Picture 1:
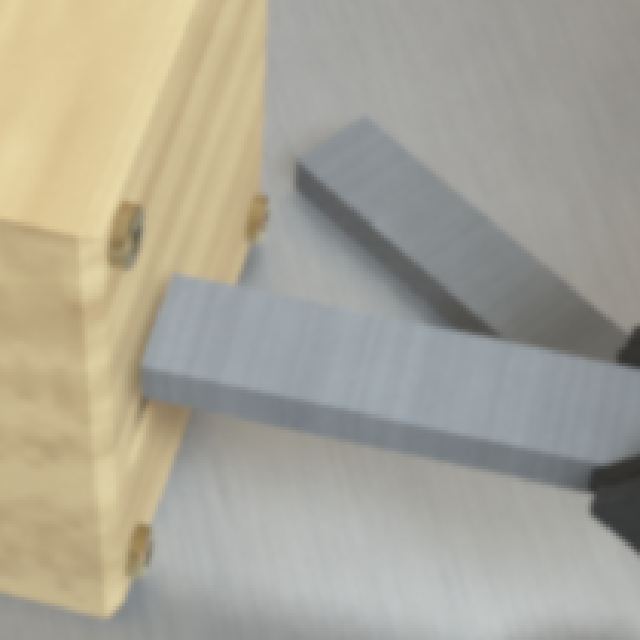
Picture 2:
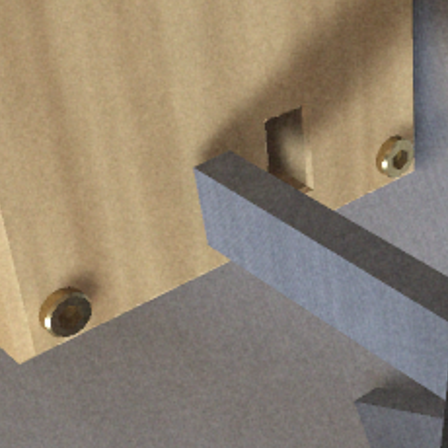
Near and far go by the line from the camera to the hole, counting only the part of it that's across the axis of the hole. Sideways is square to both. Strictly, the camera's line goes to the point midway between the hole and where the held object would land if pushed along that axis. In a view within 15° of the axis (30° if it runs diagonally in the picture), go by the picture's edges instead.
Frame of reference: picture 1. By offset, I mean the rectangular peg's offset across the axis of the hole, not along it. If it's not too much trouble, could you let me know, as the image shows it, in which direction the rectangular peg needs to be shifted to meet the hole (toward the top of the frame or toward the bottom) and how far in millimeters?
Toward the bottom of the frame, 6.5 mm
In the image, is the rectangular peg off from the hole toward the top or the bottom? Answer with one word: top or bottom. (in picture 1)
top
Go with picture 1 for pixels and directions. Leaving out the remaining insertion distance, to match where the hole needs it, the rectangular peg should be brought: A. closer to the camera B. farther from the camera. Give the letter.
B
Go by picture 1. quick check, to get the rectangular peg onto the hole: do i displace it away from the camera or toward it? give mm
away from the camera, 9.7 mm
